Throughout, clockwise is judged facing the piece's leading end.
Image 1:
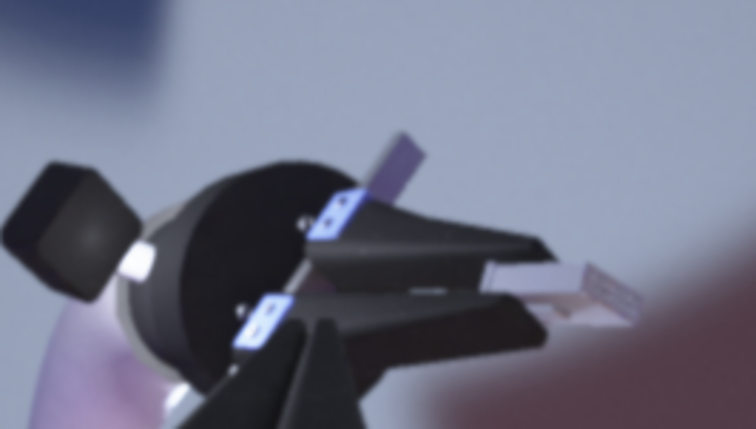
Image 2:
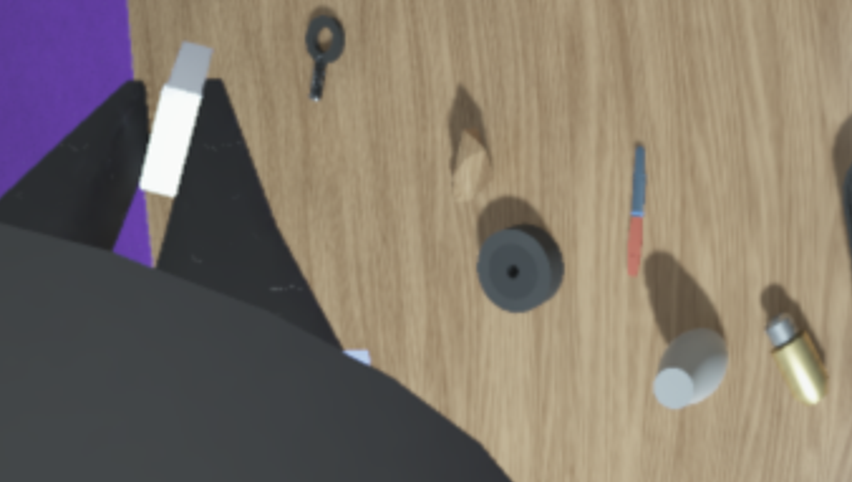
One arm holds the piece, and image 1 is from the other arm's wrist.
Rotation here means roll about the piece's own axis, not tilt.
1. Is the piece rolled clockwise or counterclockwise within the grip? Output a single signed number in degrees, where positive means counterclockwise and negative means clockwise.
17

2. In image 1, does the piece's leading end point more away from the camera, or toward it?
Toward

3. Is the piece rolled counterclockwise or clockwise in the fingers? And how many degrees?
Counterclockwise, 17°

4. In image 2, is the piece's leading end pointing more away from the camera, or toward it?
Away
